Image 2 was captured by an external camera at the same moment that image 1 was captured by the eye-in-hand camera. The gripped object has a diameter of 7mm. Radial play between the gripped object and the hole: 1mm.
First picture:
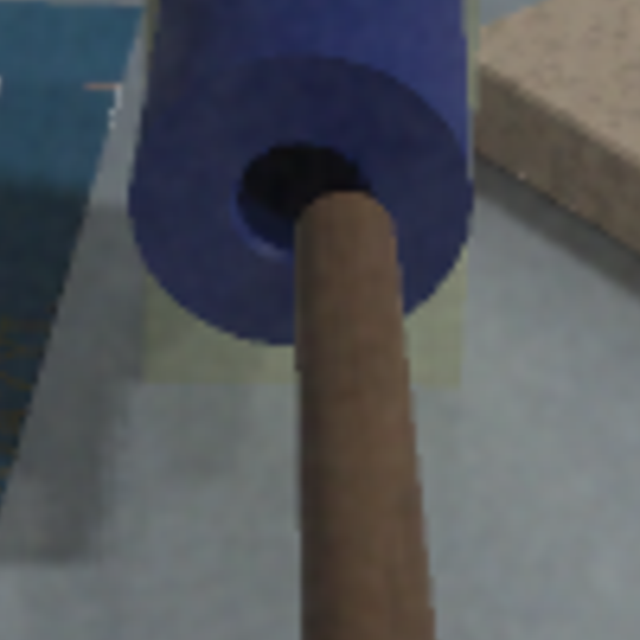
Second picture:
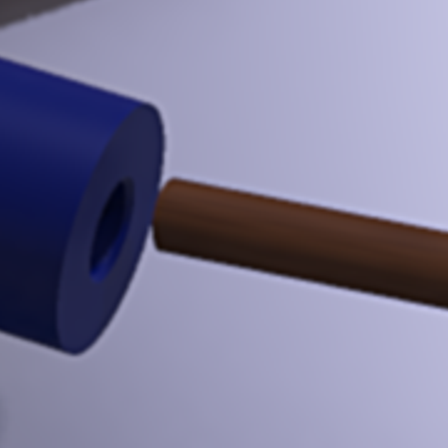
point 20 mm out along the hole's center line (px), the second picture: (316, 294)
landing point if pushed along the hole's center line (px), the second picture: (125, 201)
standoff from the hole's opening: 4.2 mm
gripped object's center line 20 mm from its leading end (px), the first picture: (353, 387)
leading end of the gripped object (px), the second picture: (167, 214)
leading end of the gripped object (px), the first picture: (344, 238)
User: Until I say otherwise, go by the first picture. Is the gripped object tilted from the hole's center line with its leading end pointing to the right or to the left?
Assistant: left
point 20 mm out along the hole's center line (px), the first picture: (290, 385)
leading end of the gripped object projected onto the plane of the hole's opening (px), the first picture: (345, 203)
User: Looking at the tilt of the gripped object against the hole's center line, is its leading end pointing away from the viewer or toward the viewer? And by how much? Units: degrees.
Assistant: 8.2 degrees away
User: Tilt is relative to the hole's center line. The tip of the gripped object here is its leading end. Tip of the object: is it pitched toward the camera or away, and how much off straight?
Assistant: Away, 8.2°
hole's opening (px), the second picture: (112, 229)
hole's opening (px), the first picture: (301, 204)
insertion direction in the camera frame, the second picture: [-0.93, -0.29, 0.20]
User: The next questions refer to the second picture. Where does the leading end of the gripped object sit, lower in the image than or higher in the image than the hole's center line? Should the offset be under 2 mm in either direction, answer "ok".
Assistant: higher
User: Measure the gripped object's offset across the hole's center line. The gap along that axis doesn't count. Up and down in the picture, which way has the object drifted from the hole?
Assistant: Up
